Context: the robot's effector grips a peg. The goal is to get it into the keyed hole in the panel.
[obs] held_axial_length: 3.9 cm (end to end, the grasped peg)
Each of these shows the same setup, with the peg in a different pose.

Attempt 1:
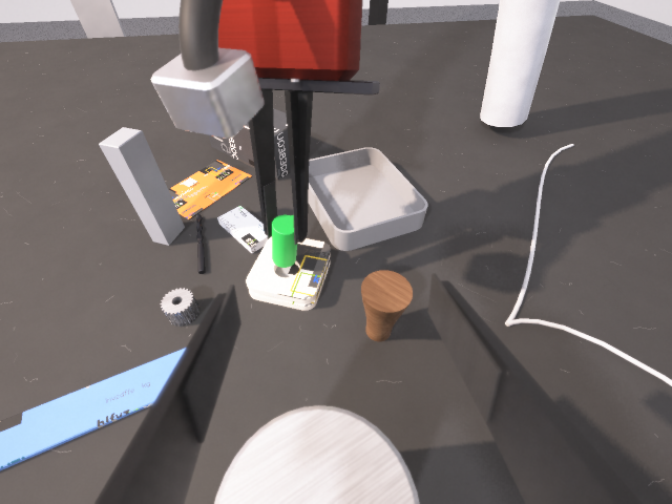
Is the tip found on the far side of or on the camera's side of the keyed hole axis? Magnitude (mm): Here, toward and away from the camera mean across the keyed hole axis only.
2.5 mm to the far side

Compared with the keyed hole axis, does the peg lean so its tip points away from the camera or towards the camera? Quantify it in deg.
5° away

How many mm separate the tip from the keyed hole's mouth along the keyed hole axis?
8.5 mm

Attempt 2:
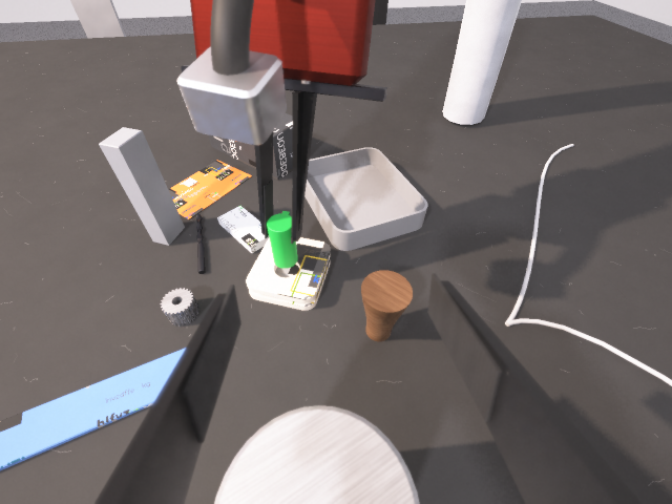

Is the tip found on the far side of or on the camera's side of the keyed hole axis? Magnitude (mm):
0.0 mm

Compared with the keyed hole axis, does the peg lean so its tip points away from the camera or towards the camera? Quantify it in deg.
0°

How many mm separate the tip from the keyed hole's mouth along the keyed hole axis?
9.5 mm

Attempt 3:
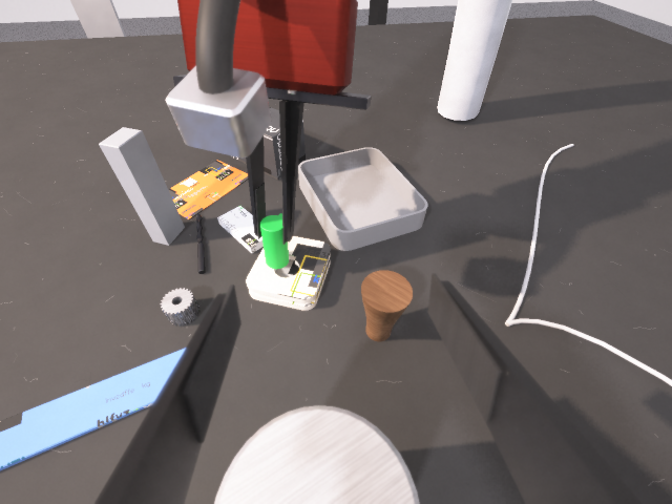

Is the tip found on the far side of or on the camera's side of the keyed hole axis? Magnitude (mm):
6.4 mm to the far side

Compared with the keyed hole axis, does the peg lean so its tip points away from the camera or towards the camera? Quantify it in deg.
3° towards

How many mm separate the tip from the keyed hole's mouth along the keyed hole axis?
2.3 mm

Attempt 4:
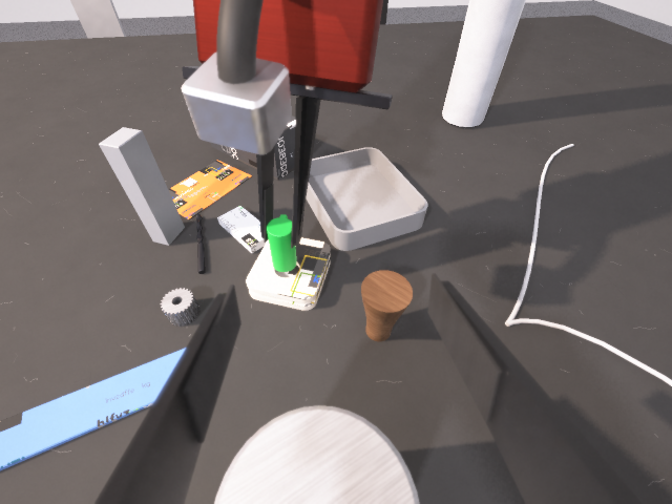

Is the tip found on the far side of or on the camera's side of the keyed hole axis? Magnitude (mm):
2.8 mm to the camera's side

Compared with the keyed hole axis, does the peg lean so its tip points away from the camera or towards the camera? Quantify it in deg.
1° away

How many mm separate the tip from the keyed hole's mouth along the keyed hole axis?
9.0 mm

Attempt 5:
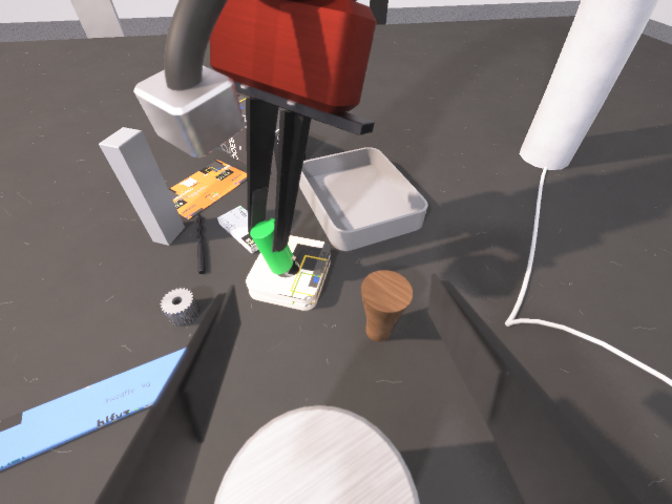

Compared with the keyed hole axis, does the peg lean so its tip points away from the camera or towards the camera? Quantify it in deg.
6° towards

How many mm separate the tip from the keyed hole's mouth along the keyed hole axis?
2.6 mm

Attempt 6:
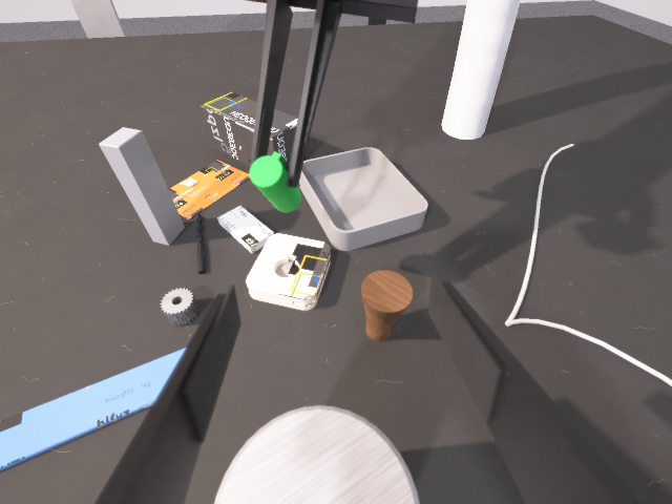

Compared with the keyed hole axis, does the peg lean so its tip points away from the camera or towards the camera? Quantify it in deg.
26° away

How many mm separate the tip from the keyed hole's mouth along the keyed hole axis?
67.0 mm

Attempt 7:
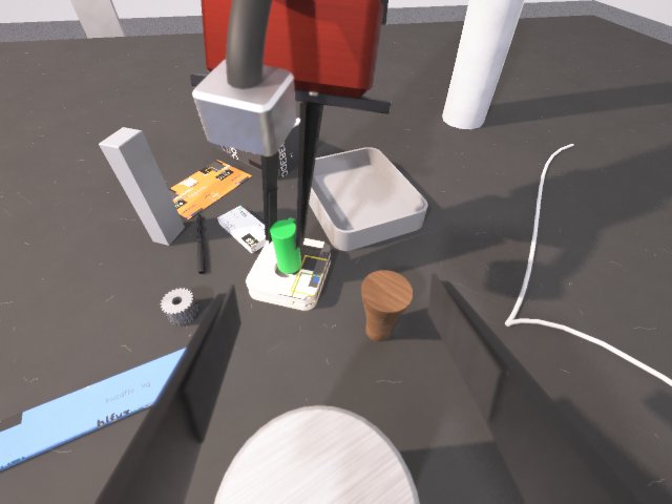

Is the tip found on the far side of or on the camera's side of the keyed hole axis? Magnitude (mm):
1.1 mm to the camera's side

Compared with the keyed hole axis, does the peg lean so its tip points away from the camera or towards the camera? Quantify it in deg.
0°

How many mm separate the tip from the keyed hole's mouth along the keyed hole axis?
4.4 mm
